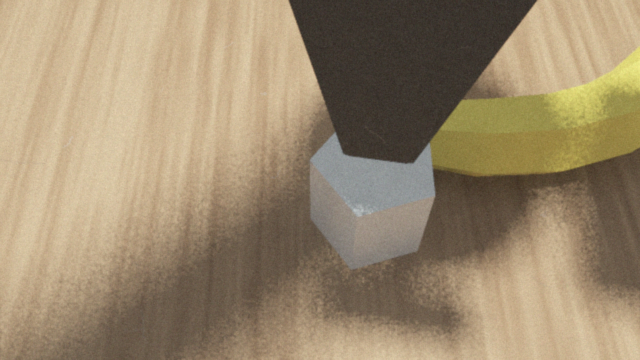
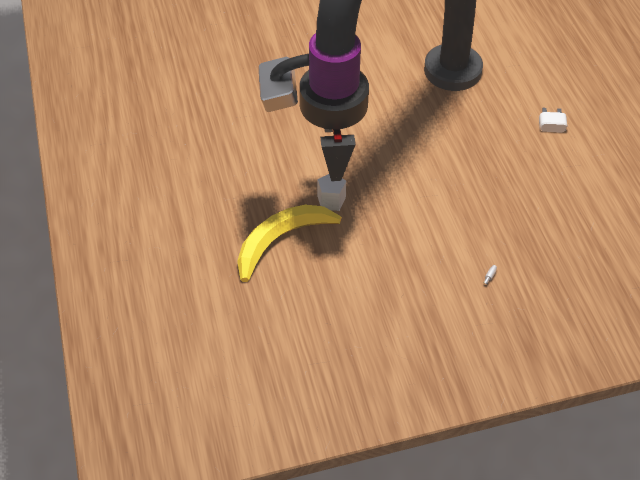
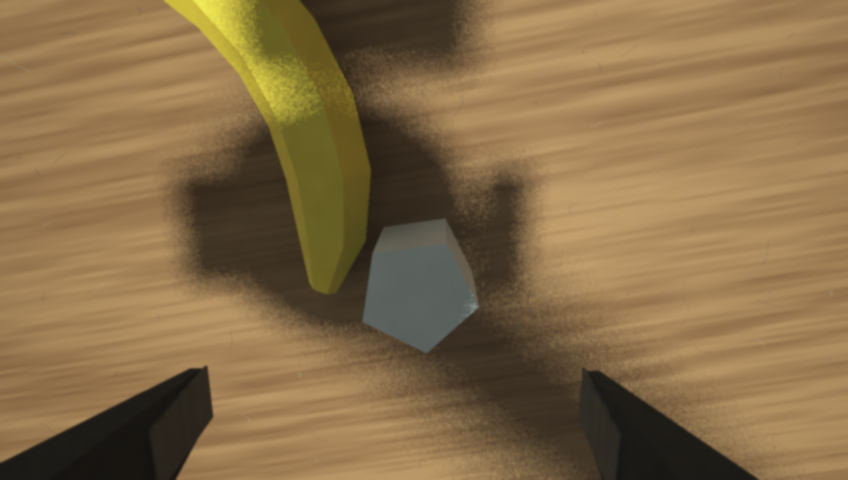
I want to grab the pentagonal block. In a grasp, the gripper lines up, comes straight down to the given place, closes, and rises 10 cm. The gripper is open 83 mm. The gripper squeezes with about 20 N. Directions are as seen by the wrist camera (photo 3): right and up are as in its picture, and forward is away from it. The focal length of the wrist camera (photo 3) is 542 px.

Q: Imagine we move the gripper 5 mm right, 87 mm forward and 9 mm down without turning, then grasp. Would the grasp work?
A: No.

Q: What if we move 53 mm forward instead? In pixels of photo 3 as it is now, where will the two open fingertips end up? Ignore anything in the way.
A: [274, 345] and [532, 347]

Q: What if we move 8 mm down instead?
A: [210, 427] and [580, 431]

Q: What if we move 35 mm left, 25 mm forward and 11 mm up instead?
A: [118, 325] and [422, 327]

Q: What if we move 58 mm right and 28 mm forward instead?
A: [458, 363] and [761, 365]

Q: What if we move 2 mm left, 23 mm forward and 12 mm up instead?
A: [235, 323] and [545, 324]

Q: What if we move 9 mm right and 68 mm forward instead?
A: [313, 337] and [550, 338]

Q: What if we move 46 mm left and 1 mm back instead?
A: [6, 392] and [374, 395]

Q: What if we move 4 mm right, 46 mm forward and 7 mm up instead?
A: [281, 328] and [549, 329]
